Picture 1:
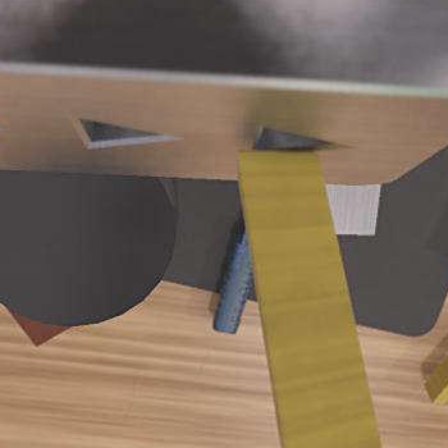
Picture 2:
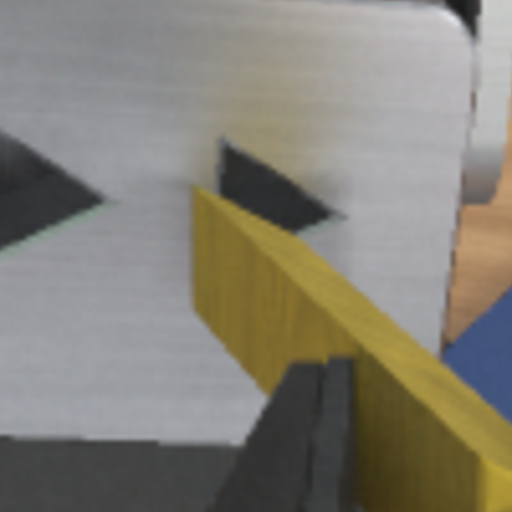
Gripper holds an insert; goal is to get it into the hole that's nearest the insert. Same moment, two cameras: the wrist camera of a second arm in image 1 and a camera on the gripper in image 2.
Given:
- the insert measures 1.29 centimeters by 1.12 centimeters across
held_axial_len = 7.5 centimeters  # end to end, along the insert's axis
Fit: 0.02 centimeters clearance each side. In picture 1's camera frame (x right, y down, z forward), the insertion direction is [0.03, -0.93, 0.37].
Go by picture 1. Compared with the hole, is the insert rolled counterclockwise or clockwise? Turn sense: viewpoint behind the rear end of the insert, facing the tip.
Counterclockwise
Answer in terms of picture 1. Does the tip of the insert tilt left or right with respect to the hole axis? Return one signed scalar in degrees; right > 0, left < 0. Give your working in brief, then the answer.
Tip at (264, 158)
30 mm back along its center line: (308, 404)
If it were straight, that would be at (258, 407)
The difference has a component of 49.5 px right
At about 8.52 px/mm, that's 49.5 / 8.52 = 5.8 mm
Its rear end leans asin(5.8 / 30) = 11° that way, so its tip points left
Answer: -11
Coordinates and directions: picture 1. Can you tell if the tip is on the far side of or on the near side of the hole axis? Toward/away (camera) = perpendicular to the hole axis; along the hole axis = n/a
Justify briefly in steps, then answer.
Picture 1: tip at (264, 158), hole at (288, 144)
Picture 2: tip at (227, 242), hole at (257, 212)
Let g be the gap along the axis, d the offset away from picture 1's camera, and s the offset to the right in picture 1
s ≈ -3.3 mm
In picture 1 it looks 2.0 mm out along the axis: 0.97 g + 0.25 d = 2.0
In picture 2 it looks 2.0 mm out along the axis: 0.33 g + 0.92 d + 0.22 s = 2.0
Solving: g = 1.4 mm, d = 2.4 mm
Answer: Far side
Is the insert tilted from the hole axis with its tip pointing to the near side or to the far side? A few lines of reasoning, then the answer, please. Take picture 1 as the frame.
If it were straight, the insert would be seen about 77° from end-on
It's seen about 74° from end-on
Its rear end leans 77 - 74 = 3° to the near side, so its tip points to the far side
Answer: Far side
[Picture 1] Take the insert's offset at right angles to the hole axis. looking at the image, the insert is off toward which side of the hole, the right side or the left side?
the left side
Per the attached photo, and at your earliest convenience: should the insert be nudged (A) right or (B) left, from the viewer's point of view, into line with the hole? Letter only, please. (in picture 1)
A
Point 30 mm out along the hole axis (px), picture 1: (286, 397)
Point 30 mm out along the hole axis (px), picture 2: (289, 321)
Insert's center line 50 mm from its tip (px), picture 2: (400, 414)
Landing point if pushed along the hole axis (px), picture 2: (226, 237)
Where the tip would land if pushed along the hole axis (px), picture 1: (264, 148)
